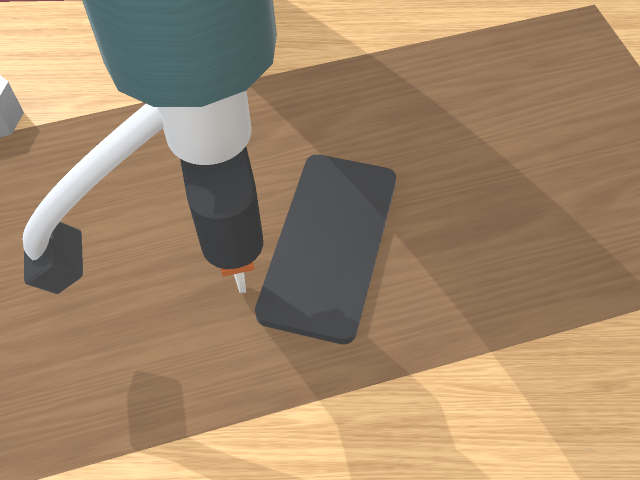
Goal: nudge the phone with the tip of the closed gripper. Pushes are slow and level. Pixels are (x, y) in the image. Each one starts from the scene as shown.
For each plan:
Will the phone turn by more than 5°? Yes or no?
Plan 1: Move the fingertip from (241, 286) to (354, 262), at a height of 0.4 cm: Yes
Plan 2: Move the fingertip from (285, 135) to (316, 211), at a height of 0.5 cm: Yes
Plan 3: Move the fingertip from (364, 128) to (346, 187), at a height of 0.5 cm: No
